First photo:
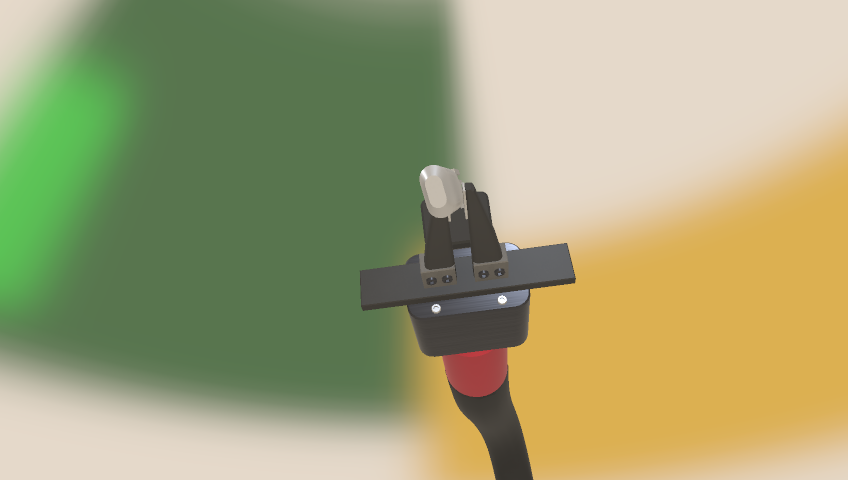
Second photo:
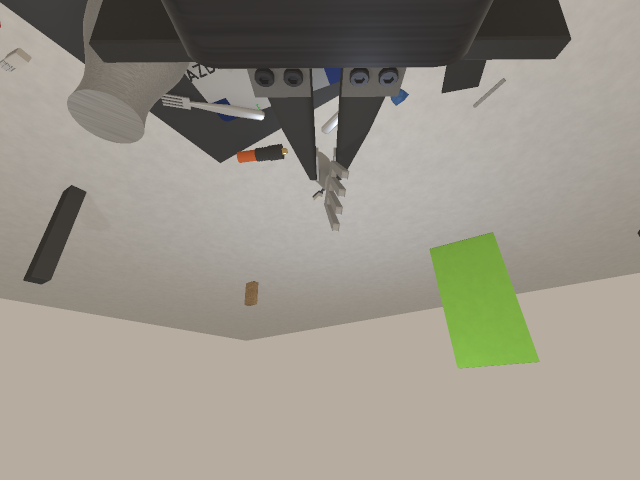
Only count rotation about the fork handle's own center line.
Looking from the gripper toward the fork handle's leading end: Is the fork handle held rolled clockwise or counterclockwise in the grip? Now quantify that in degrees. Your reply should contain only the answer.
Clockwise, 9°
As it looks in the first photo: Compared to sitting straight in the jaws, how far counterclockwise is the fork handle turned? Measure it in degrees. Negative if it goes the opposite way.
+9
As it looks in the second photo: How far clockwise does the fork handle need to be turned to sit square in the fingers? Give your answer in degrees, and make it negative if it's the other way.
-9
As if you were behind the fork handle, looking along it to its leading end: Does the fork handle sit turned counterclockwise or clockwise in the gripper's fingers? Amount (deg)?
Clockwise, 9°
